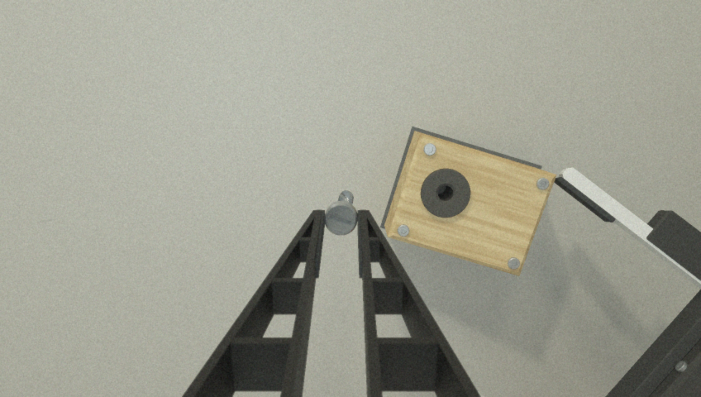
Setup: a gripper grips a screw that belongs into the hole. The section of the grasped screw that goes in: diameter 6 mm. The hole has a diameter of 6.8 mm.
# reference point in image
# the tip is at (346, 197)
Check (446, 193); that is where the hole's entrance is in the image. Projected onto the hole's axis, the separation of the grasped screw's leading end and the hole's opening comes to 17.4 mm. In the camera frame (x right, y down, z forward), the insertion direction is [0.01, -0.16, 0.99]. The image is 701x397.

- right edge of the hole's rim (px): (453, 193)
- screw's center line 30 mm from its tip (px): (341, 216)
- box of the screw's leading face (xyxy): [339, 190, 353, 204]
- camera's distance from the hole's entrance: 23.9 cm
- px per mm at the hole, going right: 2.3
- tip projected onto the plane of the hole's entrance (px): (347, 190)
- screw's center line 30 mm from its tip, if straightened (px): (345, 211)

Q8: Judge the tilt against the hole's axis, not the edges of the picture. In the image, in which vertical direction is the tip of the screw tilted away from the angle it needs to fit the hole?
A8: Up

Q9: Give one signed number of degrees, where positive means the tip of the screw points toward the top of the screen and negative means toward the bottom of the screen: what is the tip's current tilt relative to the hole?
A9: 3

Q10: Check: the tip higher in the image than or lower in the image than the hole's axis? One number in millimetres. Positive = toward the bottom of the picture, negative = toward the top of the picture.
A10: -1

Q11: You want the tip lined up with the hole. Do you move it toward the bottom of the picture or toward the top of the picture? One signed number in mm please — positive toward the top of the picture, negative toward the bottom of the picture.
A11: -1

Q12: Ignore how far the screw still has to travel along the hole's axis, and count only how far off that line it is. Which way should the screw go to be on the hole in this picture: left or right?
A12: right

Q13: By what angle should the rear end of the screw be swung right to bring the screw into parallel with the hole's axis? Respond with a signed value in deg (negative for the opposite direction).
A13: 2

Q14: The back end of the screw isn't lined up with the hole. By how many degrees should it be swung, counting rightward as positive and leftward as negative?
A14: +2°
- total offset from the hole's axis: 43 mm
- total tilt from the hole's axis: 4°
